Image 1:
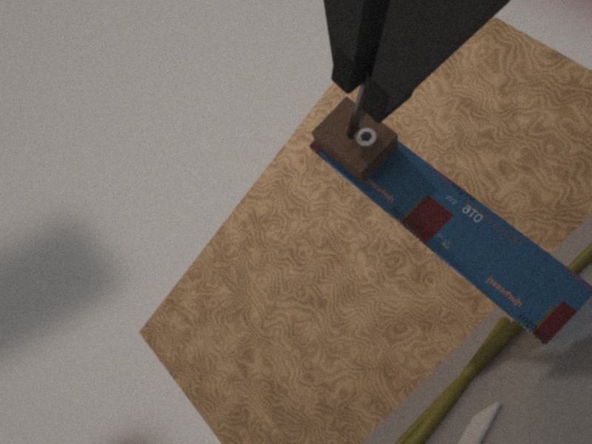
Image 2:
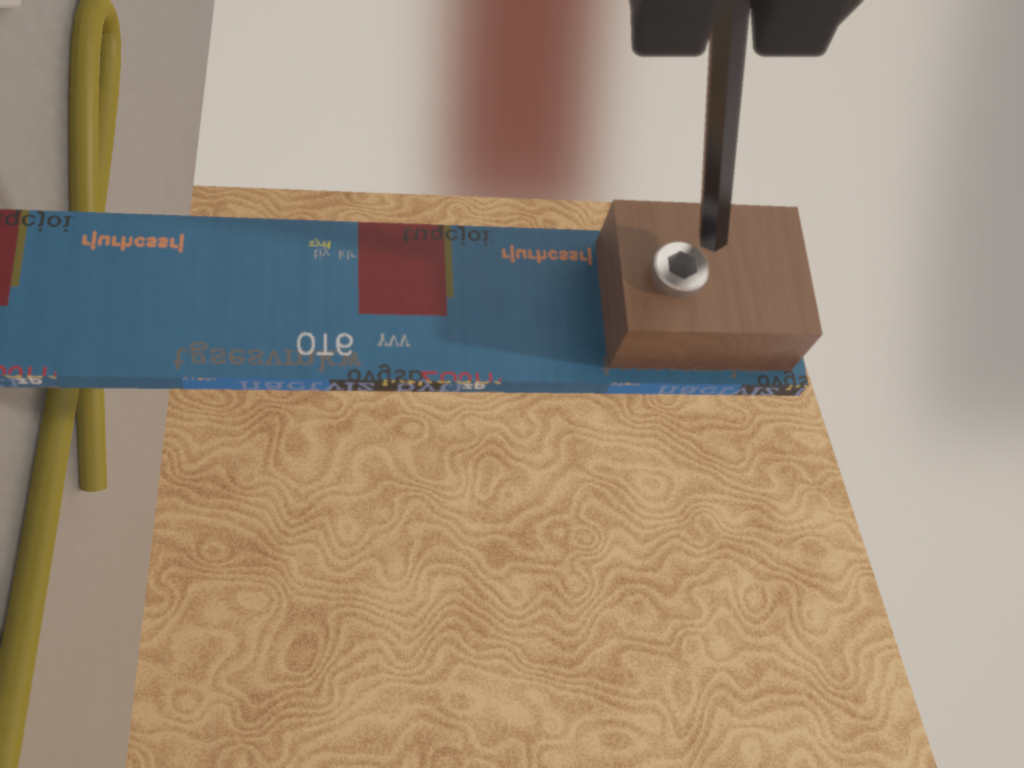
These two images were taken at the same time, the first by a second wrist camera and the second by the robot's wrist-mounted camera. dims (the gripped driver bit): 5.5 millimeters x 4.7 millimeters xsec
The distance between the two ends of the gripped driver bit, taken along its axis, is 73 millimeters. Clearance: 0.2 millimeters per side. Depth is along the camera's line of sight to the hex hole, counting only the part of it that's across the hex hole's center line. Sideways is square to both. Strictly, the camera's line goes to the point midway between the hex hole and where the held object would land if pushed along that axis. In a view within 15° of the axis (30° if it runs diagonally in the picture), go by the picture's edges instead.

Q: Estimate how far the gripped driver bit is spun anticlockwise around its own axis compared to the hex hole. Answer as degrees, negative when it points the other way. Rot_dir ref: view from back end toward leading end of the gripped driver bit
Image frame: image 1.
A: -3
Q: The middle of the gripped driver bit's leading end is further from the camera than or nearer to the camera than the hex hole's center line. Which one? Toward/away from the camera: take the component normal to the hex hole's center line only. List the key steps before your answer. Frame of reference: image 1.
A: Image 1: leading end at (351, 134), hex hole at (366, 136)
Image 2: leading end at (713, 240), hex hole at (682, 264)
Let g be the gap along the axis, d the offset away from image 1's camera, and s the offset to the right in image 1
s ≈ -6.9 mm
In image 1 it looks 2.2 mm out along the axis: 0.46 g + 0.89 d + 0.03 s = 2.2
In image 2 it looks 6.3 mm out along the axis: 0.59 g - 0.08 d - 0.81 s = 6.3
Solving: g = 1.5 mm, d = 1.9 mm
So: Further
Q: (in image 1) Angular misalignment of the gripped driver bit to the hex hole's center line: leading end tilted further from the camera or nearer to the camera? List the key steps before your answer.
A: Leading end at (351, 134)
30 mm back along its center line: (358, 114)
If it were straight, that would be at (344, 102)
The difference has a component of 13.7 px nearer to the camera
At about 2.05 px/mm, that's 13.7 / 2.05 = 6.7 mm
Its back end leans asin(6.7 / 30) = 13° that way, so its leading end points further from the camera
So: Further
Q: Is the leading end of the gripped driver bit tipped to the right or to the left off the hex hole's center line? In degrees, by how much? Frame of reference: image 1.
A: Left, 9°
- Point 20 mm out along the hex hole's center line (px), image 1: (363, 116)
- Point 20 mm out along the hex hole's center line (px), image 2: (718, 199)
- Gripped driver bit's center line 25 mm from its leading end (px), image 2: (719, 154)
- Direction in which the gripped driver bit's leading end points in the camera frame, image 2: [0.12, 0.42, 0.90]
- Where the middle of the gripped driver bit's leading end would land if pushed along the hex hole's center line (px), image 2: (710, 244)
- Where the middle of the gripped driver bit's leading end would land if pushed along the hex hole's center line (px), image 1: (352, 136)
